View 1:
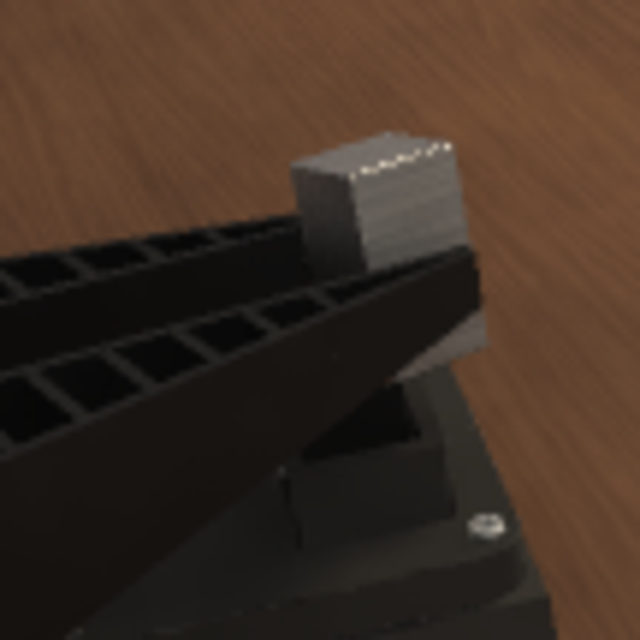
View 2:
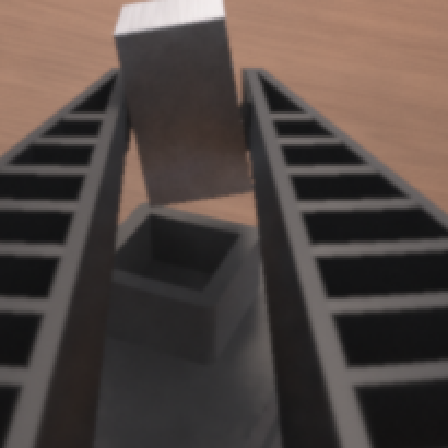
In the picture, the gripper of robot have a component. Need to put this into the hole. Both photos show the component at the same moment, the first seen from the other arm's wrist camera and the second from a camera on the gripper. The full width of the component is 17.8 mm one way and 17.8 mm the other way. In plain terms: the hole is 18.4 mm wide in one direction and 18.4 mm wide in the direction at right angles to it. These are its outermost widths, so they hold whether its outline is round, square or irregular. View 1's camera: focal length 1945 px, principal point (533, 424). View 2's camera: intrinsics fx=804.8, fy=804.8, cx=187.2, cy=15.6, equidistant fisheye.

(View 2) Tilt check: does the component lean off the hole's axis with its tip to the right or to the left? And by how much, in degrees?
right, 9°

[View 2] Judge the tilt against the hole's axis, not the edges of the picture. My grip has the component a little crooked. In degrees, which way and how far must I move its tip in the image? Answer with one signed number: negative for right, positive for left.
9°

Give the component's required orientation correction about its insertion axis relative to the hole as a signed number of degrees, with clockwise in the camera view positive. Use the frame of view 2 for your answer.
24°

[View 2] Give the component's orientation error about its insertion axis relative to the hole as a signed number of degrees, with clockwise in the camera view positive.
-24°

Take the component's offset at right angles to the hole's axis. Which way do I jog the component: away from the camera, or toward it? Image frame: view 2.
toward

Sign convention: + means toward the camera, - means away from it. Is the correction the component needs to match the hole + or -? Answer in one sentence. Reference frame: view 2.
The correction is +.
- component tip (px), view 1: (409, 355)
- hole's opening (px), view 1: (353, 422)
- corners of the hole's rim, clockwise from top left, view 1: (287, 407), (400, 382), (422, 437), (302, 465)
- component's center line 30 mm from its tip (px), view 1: (371, 162)
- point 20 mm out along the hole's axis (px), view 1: (331, 306)
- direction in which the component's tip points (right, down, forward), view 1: [0.16, 0.92, 0.36]
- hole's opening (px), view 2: (174, 250)
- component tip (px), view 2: (200, 177)
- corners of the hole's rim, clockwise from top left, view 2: (150, 212), (241, 234), (202, 292), (103, 265)
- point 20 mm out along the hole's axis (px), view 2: (171, 151)
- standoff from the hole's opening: 0.0097 m
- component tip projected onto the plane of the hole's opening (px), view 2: (201, 221)
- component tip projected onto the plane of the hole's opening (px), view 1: (418, 410)
